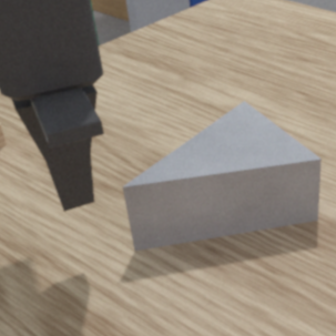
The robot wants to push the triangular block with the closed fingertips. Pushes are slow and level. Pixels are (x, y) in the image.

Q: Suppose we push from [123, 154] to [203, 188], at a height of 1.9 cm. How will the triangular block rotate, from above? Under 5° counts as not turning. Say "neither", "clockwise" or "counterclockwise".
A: counterclockwise

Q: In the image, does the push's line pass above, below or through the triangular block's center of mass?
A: Below it

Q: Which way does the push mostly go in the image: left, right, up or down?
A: right
